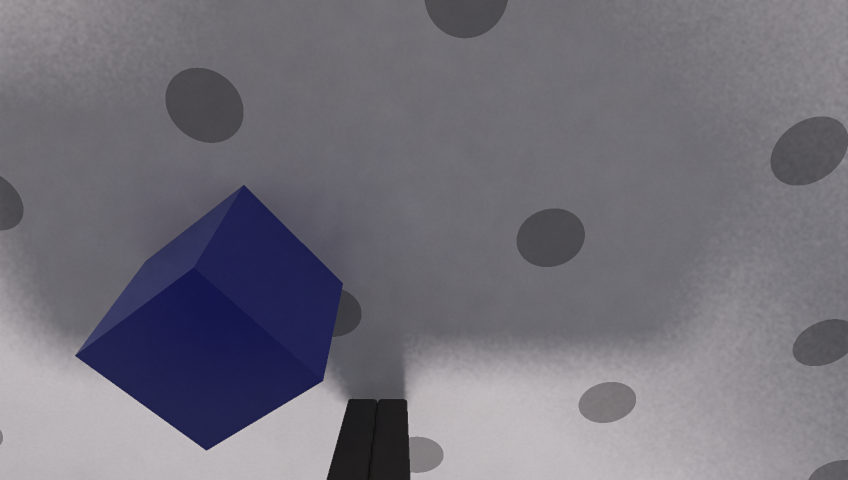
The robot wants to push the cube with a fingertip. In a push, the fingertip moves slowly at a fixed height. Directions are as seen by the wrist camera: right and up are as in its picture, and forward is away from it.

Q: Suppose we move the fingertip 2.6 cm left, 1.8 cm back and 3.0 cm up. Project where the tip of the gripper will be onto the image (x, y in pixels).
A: (250, 301)

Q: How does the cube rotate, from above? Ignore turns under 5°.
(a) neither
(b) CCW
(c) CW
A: a

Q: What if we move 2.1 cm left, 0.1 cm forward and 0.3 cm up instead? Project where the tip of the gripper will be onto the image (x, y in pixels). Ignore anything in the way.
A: (294, 403)

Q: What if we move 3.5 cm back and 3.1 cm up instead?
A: (364, 303)
